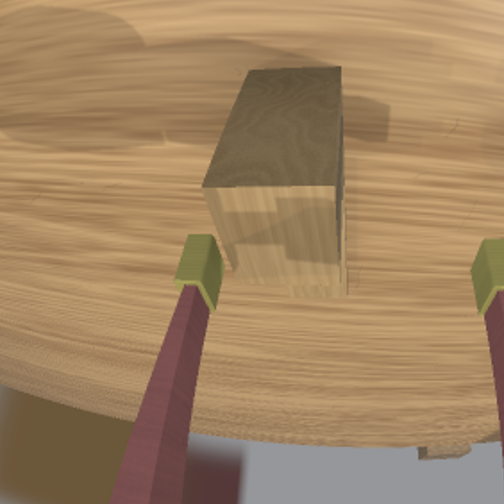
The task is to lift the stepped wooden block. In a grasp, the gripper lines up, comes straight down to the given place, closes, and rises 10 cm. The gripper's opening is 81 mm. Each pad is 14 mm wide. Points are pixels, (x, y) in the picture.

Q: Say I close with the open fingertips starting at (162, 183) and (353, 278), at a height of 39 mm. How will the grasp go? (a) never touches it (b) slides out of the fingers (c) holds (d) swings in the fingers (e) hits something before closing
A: b
